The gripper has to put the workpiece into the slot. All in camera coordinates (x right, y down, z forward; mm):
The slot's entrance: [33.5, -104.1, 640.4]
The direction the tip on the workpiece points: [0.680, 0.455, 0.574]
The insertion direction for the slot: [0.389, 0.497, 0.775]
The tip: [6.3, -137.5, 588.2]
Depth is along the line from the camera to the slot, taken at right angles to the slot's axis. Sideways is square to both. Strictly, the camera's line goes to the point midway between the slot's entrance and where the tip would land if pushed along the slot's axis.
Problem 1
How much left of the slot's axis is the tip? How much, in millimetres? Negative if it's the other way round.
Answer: +0.9

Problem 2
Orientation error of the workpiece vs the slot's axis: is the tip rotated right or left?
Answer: right

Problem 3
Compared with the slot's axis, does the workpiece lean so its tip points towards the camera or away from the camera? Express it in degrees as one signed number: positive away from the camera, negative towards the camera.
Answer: -11
